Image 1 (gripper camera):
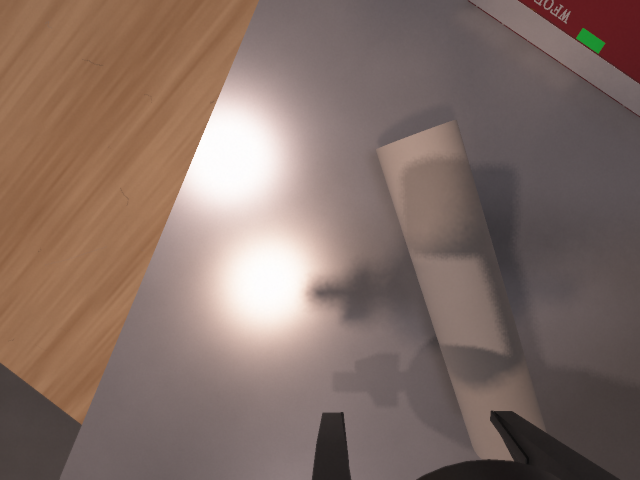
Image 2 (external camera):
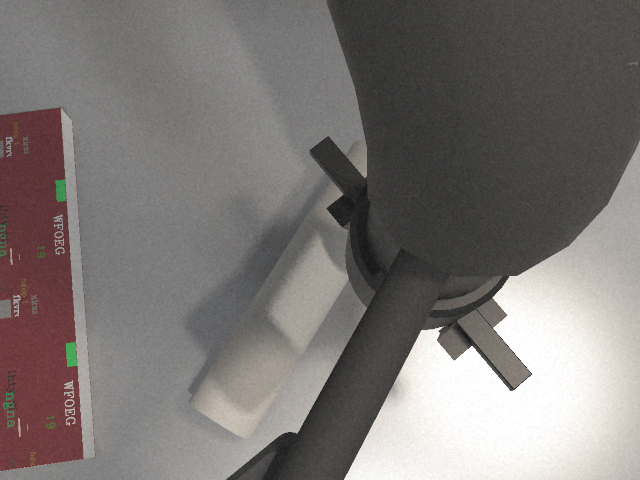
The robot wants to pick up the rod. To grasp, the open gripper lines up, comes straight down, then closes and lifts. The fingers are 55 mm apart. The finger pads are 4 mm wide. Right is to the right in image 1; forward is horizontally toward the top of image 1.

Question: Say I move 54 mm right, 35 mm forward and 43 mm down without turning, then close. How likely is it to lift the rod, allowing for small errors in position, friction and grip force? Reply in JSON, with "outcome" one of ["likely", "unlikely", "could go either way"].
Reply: {"outcome": "unlikely"}

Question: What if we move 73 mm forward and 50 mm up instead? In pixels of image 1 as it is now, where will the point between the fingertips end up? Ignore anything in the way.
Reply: [493, 250]

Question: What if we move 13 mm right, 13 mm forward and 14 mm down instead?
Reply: [441, 365]

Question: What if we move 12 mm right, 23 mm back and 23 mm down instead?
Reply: [427, 430]

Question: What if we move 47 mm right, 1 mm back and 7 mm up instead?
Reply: [553, 430]

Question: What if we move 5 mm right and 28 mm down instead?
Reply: [410, 377]

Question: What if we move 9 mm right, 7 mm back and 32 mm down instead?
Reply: [417, 385]

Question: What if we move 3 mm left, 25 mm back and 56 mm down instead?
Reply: [381, 391]

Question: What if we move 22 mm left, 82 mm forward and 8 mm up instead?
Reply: [366, 195]
